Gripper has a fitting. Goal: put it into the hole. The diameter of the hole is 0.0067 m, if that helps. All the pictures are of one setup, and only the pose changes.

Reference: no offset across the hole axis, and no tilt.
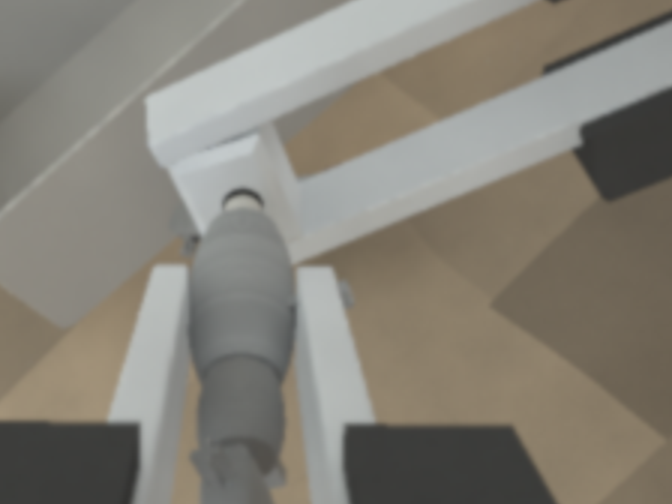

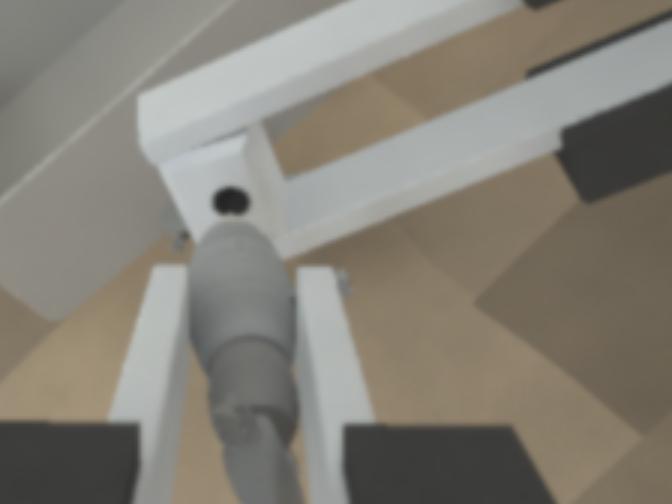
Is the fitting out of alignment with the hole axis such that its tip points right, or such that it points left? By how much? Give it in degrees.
left, 5°
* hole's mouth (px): [231, 202]
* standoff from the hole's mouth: 5 mm
